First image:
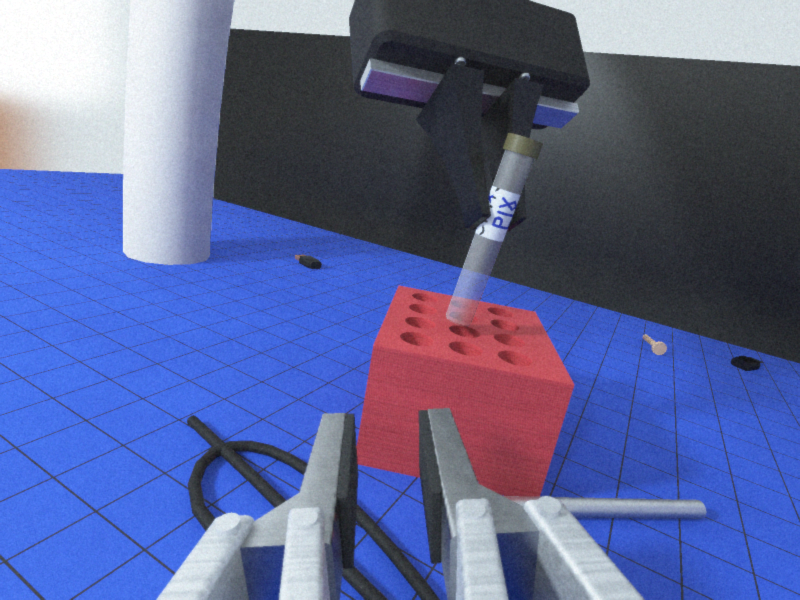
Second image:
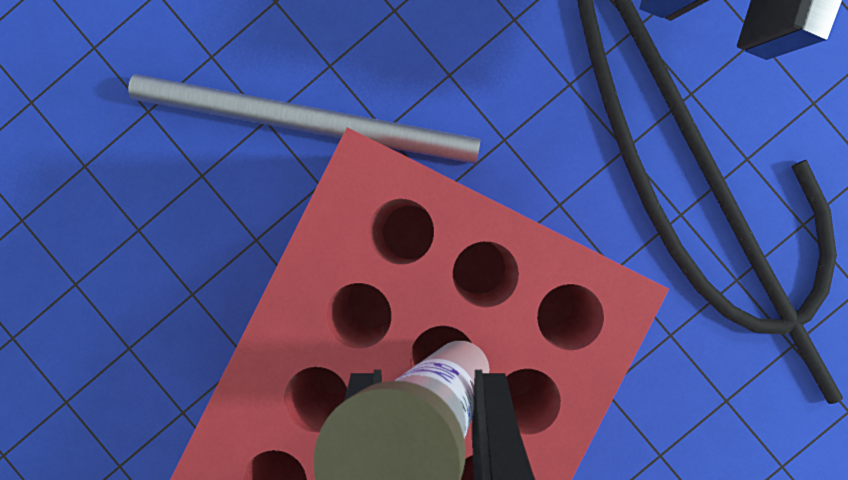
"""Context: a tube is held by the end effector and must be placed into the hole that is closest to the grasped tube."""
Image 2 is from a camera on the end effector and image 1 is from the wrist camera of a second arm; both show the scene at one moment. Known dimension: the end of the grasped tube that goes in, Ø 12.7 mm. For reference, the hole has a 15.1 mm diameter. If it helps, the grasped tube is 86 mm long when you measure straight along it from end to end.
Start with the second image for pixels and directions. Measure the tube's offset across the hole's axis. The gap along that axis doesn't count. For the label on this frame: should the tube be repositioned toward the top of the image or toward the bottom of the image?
Top
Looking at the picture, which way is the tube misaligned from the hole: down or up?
Down
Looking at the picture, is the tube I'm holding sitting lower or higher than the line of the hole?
lower
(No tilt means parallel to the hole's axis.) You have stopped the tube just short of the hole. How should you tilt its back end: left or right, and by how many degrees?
Right, 6°
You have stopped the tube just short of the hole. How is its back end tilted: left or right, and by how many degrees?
Left, 6°
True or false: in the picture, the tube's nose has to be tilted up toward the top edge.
True
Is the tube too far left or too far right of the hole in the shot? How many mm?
Right, 4 mm
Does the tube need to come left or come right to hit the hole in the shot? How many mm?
Left, 4 mm
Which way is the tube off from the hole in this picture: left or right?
right
